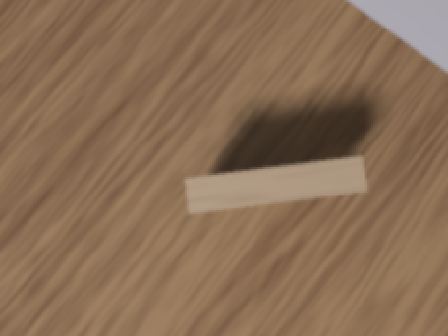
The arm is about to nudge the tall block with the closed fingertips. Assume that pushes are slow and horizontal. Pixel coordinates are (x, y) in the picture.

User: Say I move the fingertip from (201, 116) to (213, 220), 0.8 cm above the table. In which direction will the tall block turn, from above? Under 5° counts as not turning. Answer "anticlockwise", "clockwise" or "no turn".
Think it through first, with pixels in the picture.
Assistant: In the picture, it goes mostly down.
The center of mass is at (269, 188). Projected to the push's height, it's at (265, 190).
The push's line passes left of the center of mass.
Pushing down, left of the center of mass, turns it counterclockwise.
Answer: anticlockwise
